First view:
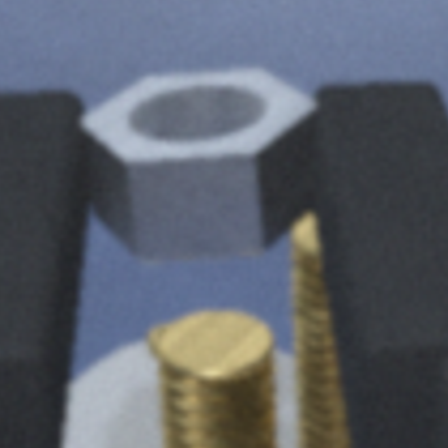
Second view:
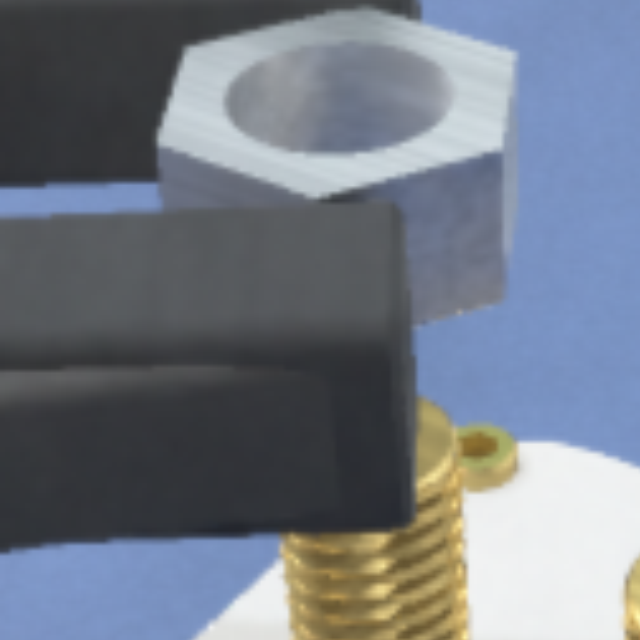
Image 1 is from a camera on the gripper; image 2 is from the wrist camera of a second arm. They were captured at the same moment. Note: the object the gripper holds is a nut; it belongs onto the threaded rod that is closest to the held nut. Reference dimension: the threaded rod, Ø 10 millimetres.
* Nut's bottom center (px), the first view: (208, 211)
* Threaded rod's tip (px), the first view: (215, 340)
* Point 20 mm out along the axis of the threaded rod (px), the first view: (203, 116)
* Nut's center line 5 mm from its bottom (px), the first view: (202, 153)
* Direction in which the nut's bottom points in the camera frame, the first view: [0.10, 0.93, 0.35]
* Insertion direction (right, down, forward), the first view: [0.04, 0.93, 0.36]
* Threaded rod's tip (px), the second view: (364, 439)
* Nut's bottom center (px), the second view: (348, 250)
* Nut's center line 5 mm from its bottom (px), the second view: (343, 161)
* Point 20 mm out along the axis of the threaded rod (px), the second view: (337, 107)
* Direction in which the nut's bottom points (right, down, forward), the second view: [0.03, 0.78, 0.62]
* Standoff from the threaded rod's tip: 11.8 mm
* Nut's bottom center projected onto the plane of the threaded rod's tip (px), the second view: (364, 439)
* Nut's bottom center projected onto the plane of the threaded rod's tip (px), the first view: (215, 340)
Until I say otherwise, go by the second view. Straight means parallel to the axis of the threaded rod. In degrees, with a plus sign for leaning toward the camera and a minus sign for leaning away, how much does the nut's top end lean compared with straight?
-3°
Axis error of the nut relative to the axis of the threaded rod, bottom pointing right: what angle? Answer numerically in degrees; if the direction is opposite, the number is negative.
-1
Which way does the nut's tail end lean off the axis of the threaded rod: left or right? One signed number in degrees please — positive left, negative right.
-1
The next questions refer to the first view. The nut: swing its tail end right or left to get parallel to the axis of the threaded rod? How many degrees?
Right, 3 degrees
